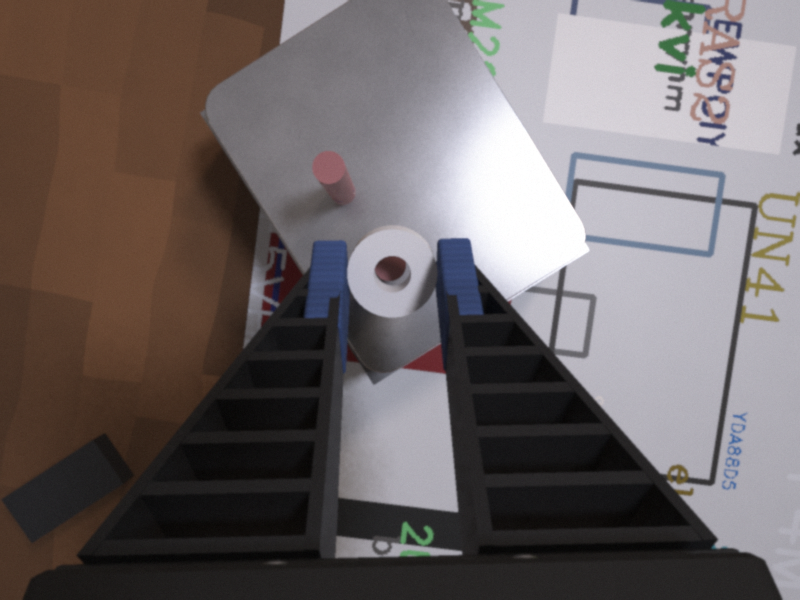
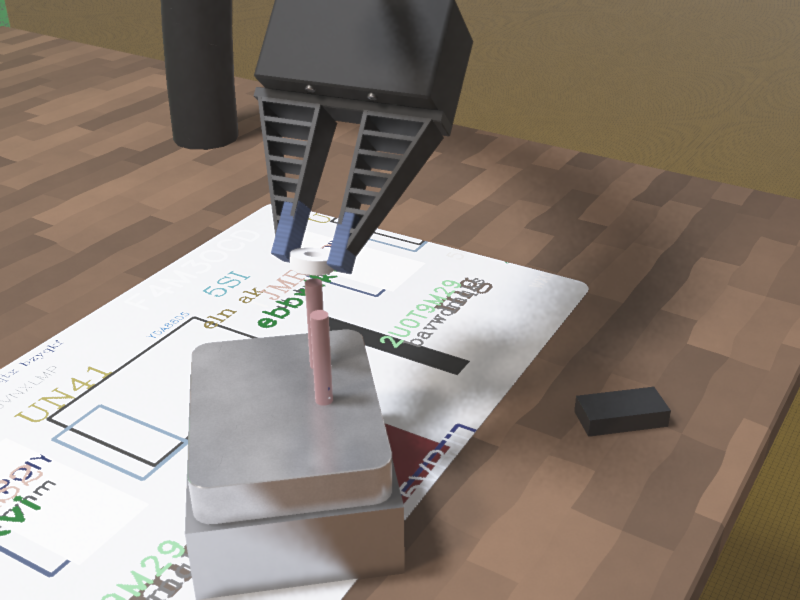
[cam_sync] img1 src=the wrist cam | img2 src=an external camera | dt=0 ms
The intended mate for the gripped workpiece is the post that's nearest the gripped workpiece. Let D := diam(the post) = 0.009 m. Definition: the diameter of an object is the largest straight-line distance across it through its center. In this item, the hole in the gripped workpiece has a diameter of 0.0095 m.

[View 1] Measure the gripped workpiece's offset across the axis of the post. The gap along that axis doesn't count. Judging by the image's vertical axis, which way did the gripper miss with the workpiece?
Down
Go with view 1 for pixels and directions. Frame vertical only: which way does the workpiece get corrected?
Toward the top
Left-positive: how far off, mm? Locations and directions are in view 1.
-1 mm
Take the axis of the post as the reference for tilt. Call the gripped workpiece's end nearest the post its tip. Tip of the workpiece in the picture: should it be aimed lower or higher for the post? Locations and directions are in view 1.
lower
